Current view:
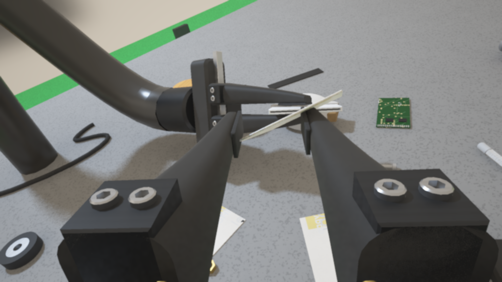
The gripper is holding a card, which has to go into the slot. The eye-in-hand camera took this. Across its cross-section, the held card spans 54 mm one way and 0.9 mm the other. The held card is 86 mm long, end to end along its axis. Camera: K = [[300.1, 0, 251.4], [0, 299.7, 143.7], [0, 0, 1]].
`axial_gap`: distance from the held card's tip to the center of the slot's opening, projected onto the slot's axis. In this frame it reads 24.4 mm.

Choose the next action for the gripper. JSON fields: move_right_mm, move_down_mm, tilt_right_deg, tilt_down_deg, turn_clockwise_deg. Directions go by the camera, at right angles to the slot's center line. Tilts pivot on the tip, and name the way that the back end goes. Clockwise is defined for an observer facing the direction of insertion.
{"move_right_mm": 0.0, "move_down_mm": -0.2, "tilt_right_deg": 8, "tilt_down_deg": 2, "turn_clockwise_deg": 24}
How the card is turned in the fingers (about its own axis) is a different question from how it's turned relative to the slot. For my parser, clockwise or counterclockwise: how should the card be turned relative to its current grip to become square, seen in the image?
clockwise
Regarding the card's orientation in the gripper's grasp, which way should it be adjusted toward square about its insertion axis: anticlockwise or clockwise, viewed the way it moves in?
Clockwise
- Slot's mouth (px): (304, 110)
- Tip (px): (305, 113)
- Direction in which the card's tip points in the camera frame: [0.28, -0.13, 0.95]
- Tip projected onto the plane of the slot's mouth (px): (304, 110)
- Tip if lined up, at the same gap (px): (305, 112)
